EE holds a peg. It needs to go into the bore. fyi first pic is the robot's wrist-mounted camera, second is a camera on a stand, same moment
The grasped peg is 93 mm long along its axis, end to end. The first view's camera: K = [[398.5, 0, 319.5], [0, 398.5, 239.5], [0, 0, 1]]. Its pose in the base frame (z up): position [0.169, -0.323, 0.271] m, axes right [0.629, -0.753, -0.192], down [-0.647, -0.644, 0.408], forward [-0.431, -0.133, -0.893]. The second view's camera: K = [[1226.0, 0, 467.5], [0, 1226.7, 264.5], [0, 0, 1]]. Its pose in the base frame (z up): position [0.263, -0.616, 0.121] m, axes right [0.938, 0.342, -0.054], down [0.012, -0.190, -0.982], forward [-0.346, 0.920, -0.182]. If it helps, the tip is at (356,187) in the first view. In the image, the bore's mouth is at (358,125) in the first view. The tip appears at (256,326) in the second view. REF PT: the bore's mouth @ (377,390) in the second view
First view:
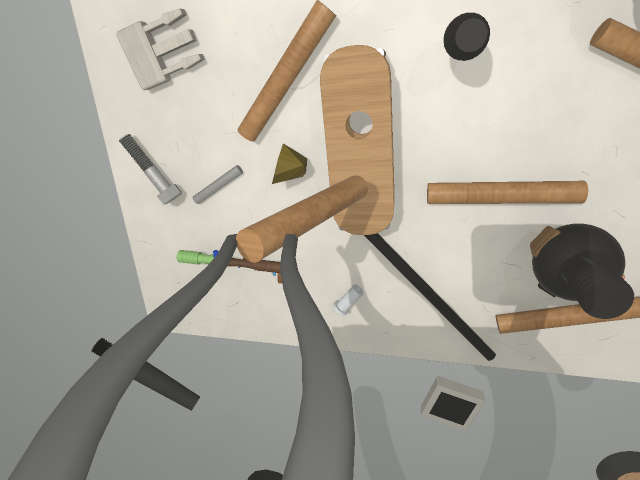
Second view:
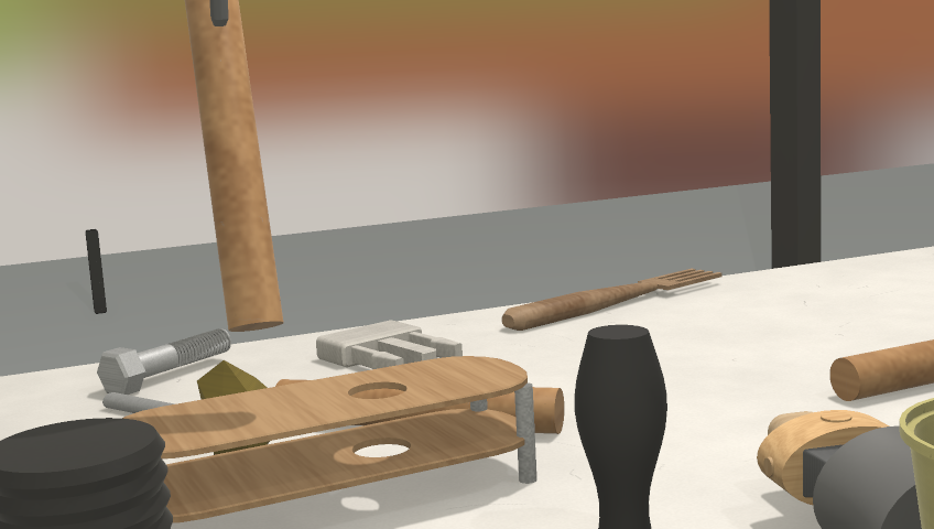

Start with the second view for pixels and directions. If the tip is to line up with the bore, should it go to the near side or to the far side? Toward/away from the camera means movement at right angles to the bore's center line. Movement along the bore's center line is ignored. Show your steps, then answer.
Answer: Tip at (256,326), bore at (377,390)
Gap along the axis ≈ 22.2 mm
Pushed straight in, it lands at (263,410)
Its miss has a component of 9.3 px to the near side
Scale that way ≈ 1.07 px/mm
Offset = 9.3 / 1.07 = 8.7 mm
=> far side

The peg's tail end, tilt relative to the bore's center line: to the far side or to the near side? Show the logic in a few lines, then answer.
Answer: If it were straight, the peg would be seen about 77° from end-on
It's seen about 98° from end-on
Its tail end leans 98 - 77 = 21° to the far side, so its tip points to the near side
=> far side

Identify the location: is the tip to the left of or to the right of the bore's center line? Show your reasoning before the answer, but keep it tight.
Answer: Tip at (256,326), bore at (377,390)
Gap along the axis ≈ 22.2 mm
Pushed straight in, it lands at (263,410)
Its miss has a component of 115.1 px left
Scale that way ≈ 3.82 px/mm
Offset = 115.1 / 3.82 = 30.1 mm
=> left

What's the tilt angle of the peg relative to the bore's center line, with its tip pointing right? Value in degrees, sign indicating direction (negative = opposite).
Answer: 4
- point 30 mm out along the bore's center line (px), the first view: (352,133)
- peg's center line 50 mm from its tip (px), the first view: (309,213)
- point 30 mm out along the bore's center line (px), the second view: (369,280)
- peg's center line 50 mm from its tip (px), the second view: (230,138)
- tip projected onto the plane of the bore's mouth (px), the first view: (360,177)
